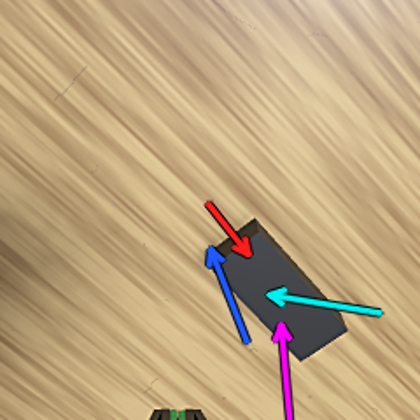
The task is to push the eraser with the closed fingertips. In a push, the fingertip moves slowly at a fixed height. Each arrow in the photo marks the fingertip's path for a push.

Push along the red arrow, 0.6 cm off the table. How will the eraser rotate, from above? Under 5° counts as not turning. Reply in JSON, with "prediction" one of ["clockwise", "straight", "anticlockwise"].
{"prediction": "straight"}

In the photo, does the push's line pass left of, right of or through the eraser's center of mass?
Through it

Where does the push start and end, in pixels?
From (208, 204) to (248, 254)
